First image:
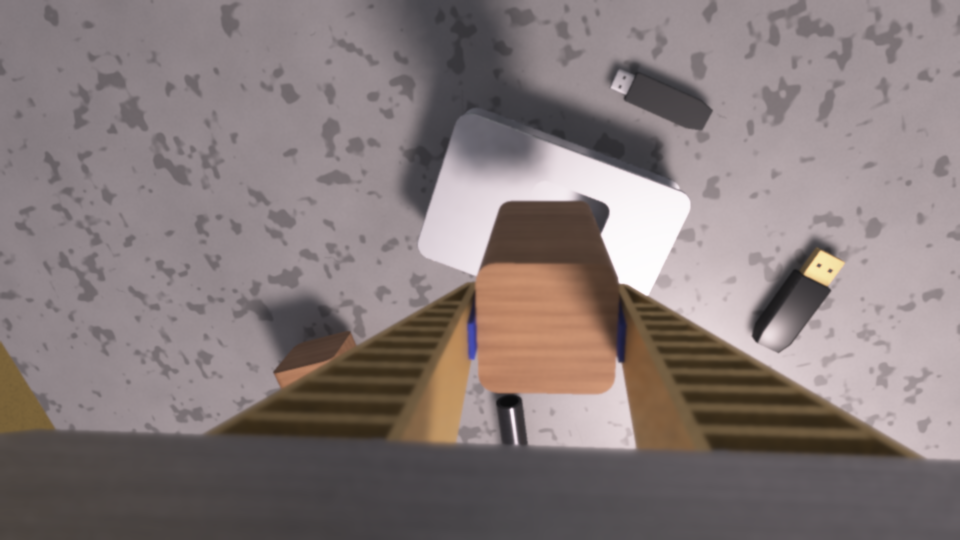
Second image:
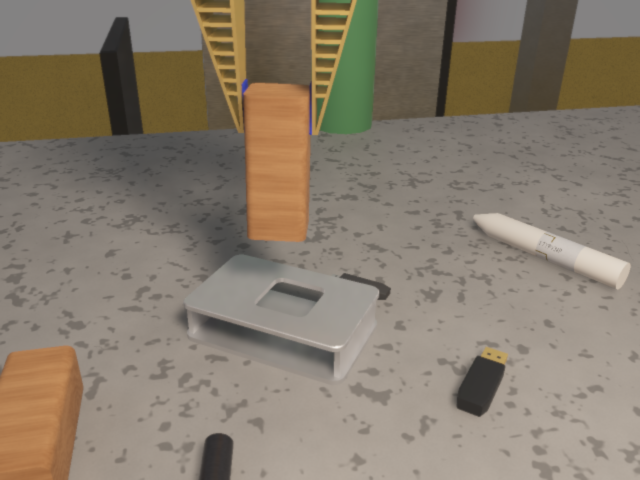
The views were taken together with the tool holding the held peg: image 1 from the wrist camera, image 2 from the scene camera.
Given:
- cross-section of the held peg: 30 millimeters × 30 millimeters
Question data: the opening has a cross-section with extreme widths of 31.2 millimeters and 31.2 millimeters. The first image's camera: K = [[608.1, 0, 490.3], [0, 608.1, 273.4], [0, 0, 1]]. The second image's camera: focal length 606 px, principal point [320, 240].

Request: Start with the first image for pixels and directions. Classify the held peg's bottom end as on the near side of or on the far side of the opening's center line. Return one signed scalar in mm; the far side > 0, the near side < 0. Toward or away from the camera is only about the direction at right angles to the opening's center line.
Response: -5.6

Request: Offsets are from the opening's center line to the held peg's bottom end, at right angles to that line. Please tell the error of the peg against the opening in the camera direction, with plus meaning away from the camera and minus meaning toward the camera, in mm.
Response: -5.6 mm

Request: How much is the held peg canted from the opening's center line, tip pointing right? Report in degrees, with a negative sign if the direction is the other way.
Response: -1

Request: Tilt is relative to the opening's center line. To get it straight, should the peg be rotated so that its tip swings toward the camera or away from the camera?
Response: Toward the camera

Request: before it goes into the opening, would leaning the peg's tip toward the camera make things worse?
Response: no

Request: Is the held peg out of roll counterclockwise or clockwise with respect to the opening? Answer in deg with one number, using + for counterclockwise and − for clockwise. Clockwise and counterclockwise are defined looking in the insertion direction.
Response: 21

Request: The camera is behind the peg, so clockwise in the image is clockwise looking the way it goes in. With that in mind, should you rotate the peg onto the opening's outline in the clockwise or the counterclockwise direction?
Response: Rotate it in the clockwise direction.
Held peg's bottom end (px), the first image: [544, 245]
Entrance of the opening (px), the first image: [560, 228]
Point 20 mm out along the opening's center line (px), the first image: [561, 244]
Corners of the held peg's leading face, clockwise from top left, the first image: [497, 200], [591, 200], [589, 289], [499, 289]
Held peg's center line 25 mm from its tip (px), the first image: [544, 267]
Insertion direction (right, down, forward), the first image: [0.09, -0.35, 0.93]
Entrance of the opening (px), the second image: [290, 296]
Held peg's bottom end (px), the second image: [278, 228]
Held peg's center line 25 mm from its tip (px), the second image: [278, 183]
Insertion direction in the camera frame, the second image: [-0.01, 0.88, 0.48]
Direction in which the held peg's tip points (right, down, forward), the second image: [-0.03, 0.90, 0.43]
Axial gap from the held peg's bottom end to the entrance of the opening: 38.9 mm
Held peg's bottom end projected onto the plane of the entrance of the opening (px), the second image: [280, 290]
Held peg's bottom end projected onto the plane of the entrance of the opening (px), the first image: [544, 215]

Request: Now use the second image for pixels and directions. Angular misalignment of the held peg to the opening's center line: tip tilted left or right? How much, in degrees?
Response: 1 deg left

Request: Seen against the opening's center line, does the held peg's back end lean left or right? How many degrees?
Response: 1 deg right

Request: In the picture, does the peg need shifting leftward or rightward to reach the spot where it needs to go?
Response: It needs shifting rightward.
